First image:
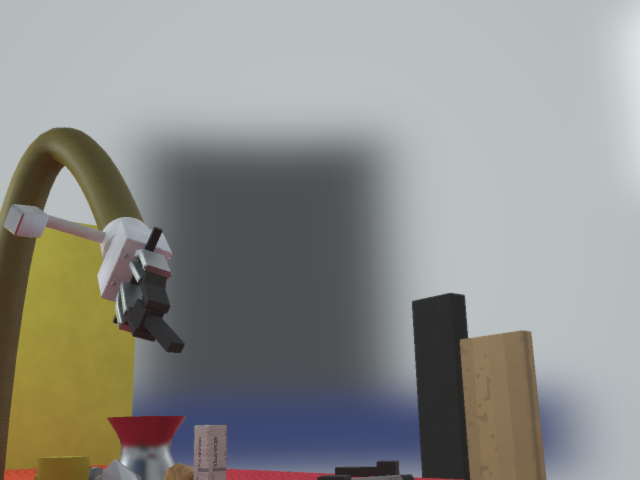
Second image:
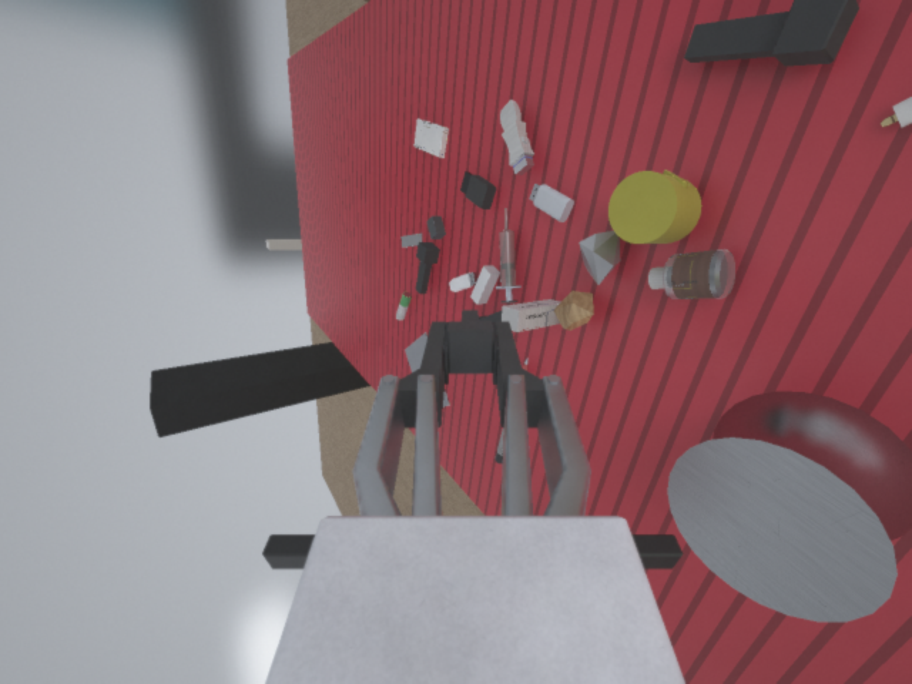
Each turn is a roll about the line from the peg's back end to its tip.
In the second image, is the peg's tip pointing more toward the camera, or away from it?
away
